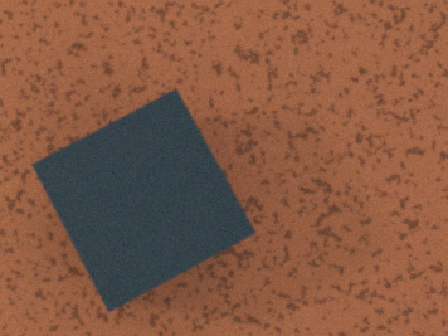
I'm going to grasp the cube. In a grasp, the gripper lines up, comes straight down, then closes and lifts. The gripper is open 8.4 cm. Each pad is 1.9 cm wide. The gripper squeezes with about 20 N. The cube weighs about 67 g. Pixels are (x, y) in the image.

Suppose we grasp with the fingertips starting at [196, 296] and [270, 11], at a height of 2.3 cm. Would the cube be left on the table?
Yes
